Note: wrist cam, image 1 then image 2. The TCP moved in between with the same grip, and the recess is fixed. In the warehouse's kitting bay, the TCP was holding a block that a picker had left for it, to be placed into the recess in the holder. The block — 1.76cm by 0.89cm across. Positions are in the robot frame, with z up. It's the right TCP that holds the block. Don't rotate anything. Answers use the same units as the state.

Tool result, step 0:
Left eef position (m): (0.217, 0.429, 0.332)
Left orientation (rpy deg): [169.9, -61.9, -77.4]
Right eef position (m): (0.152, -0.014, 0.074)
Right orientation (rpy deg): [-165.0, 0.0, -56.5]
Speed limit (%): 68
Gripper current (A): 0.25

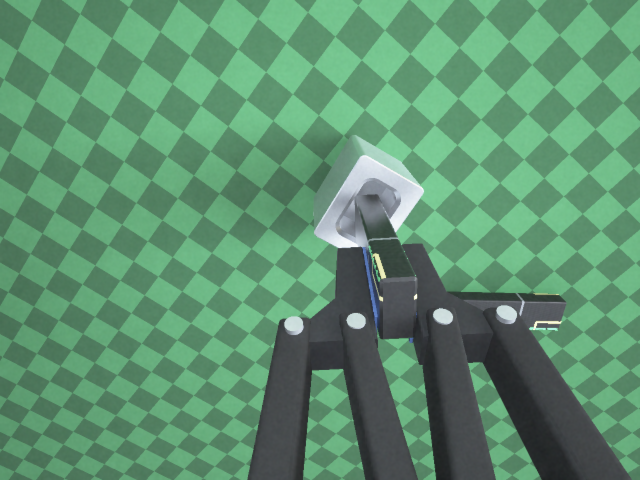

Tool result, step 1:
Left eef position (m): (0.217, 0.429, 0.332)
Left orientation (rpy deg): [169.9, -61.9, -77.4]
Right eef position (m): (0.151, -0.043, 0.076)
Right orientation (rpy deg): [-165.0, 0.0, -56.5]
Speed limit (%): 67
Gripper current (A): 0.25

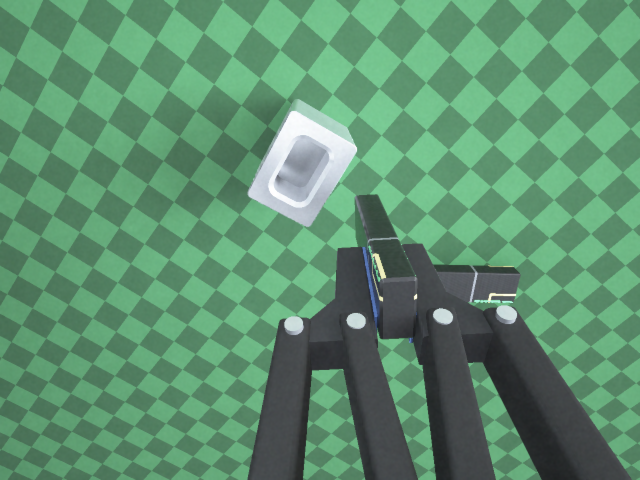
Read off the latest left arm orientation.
[169.9, -61.9, -77.4]
